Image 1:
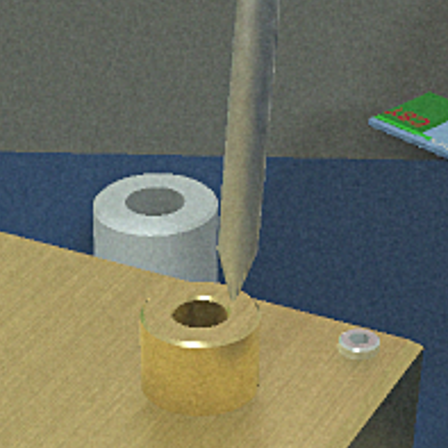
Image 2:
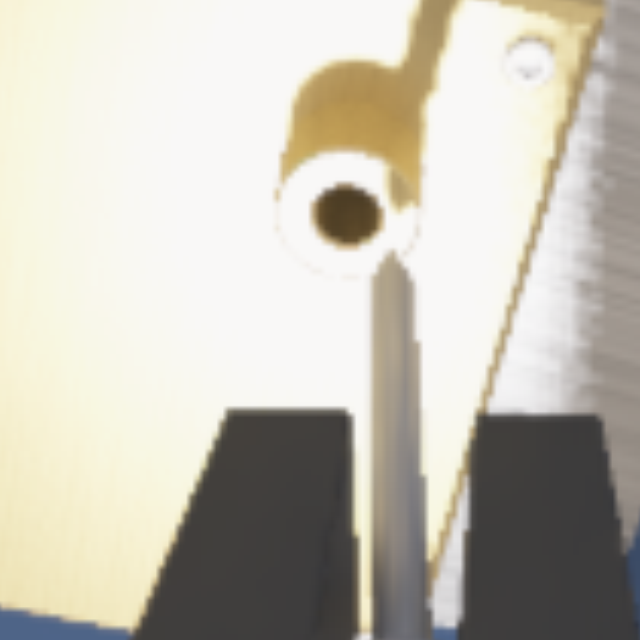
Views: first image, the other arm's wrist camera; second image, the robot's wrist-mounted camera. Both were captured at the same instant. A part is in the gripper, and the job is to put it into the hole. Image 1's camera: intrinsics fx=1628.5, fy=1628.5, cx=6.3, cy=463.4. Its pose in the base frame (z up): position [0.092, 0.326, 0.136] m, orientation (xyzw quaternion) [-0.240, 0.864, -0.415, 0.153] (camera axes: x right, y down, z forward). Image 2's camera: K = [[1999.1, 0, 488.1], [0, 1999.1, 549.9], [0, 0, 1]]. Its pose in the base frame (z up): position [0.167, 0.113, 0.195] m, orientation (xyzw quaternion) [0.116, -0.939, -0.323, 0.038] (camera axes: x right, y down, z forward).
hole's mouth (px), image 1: [200, 311]
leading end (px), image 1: [233, 299]
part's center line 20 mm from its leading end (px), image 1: [248, 122]
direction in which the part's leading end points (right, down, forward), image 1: [0.01, 0.78, 0.63]
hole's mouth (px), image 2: [347, 216]
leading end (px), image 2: [391, 251]
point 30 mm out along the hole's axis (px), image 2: [322, 414]
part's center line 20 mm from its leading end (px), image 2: [394, 381]
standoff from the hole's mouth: 3.0 mm
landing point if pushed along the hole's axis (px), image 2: [392, 233]
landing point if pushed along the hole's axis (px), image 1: [232, 323]

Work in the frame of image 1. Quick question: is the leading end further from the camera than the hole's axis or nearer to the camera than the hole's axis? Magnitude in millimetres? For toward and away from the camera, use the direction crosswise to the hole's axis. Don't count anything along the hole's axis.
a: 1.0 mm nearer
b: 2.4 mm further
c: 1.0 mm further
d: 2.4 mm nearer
d

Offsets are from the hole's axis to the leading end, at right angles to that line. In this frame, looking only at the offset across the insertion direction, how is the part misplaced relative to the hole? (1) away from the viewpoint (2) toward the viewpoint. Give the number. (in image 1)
2

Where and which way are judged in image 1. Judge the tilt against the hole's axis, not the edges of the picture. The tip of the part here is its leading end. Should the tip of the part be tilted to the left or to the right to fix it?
The tip should be tilted to the right.

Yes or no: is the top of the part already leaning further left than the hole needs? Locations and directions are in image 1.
no

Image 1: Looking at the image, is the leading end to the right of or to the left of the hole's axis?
right

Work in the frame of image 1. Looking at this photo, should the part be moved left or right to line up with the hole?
It should be moved left.
